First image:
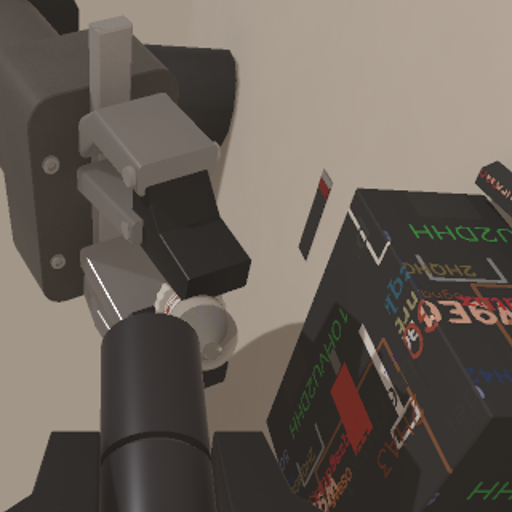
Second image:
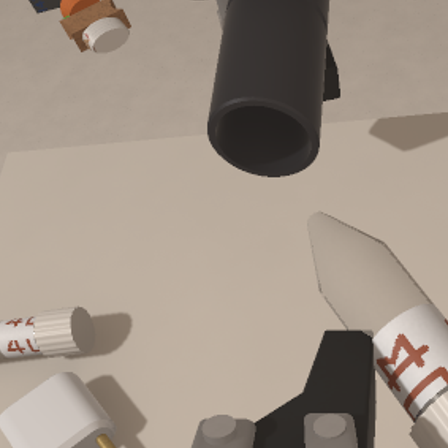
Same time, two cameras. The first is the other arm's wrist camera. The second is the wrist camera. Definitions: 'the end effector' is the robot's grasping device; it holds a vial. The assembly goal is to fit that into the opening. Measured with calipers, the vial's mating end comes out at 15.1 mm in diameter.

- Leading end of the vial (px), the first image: (212, 351)
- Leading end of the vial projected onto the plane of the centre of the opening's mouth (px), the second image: (317, 193)
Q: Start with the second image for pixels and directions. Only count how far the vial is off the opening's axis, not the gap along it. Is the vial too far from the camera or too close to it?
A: Too far from the camera, by 11.8 mm.
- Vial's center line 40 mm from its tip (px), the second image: (437, 379)
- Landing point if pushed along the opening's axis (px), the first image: (214, 373)
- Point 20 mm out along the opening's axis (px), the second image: (253, 235)
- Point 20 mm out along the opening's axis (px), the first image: (146, 277)
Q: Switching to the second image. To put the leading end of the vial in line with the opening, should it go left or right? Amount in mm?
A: Left, 10.4 mm
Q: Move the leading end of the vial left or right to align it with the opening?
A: Left
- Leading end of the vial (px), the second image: (315, 219)
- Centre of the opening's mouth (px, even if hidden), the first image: (149, 347)
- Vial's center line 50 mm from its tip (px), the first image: (190, 311)
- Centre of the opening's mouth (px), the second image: (263, 141)
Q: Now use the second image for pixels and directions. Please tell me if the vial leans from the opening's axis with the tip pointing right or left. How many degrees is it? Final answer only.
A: Left, 34°
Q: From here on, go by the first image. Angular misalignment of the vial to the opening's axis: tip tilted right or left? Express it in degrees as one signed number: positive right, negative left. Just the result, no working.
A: 4
